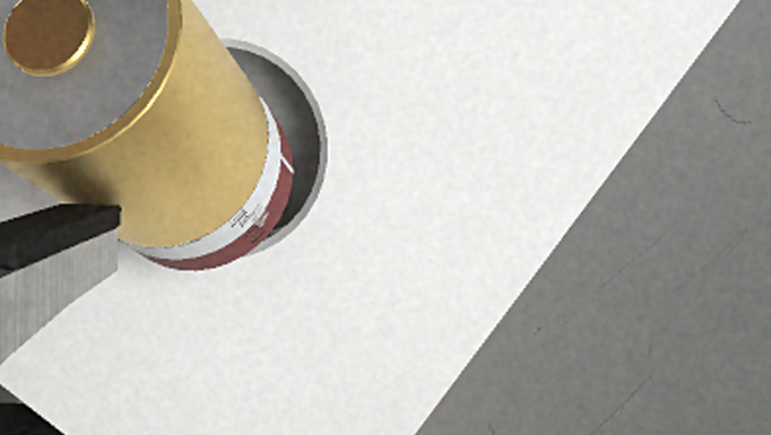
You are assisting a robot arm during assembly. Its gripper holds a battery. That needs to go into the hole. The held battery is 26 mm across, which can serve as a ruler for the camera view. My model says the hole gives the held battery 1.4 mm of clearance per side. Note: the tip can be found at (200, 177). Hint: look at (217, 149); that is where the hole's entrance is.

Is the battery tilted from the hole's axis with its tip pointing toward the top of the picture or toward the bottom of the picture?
Down
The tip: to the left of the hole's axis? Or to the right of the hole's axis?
Left
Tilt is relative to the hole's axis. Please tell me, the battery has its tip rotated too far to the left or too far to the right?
Too far to the right.
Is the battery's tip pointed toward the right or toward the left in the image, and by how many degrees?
Toward the right, 3°
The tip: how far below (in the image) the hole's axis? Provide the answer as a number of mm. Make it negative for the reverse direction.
3.4
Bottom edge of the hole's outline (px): (218, 251)
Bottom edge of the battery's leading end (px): (189, 271)
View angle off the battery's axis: 23°
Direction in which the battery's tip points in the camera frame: [0.18, 0.33, 0.93]
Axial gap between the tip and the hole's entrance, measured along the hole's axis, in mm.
Hard to tell from nearly end-on: about 0 to 12 mm. A side view would settle it.
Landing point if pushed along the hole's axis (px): (210, 173)
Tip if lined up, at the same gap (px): (207, 151)
